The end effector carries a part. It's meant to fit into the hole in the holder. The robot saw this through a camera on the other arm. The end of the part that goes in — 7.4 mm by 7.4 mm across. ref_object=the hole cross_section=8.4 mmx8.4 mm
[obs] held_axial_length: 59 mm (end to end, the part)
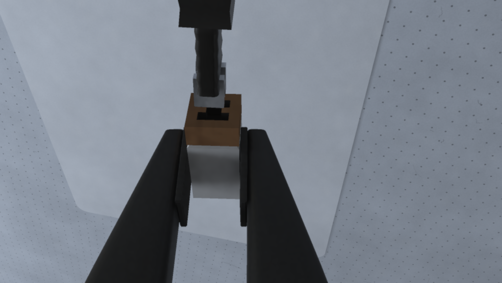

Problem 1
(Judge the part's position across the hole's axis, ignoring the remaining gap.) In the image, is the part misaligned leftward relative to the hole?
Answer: Yes
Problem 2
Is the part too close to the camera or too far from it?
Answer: Too close
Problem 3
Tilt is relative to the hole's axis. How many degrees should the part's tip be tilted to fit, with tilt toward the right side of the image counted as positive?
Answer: 2.2°
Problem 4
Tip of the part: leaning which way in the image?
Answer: Left
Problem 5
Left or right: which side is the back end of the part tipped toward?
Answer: Right
